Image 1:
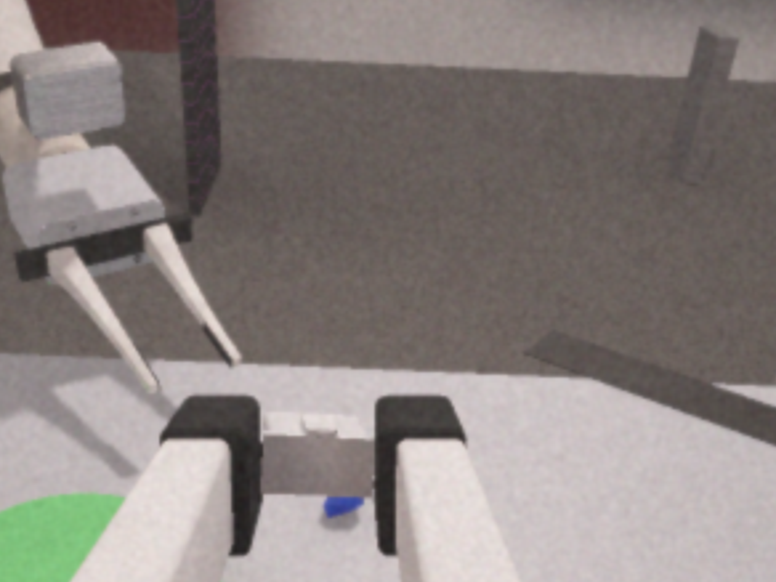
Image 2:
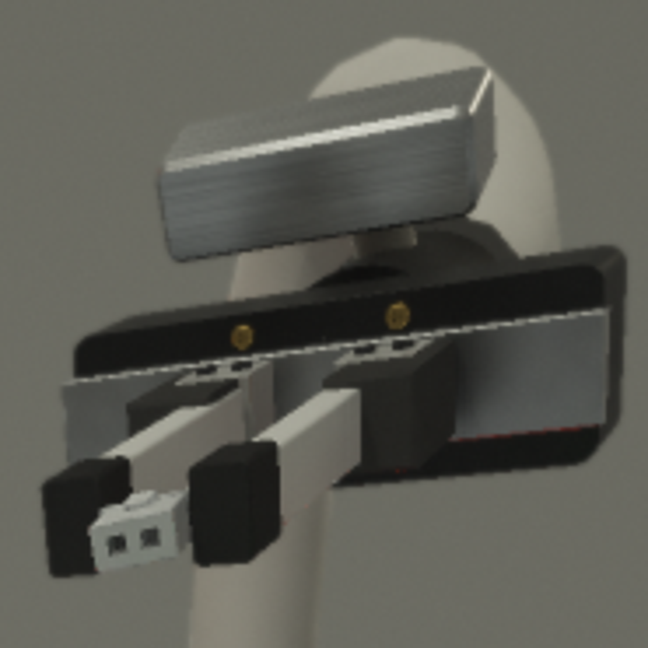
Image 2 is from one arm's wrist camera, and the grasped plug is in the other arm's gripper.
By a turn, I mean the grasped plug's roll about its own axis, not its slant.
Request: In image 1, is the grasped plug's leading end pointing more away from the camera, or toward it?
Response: away
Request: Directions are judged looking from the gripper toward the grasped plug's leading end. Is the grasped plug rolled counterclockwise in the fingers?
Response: no
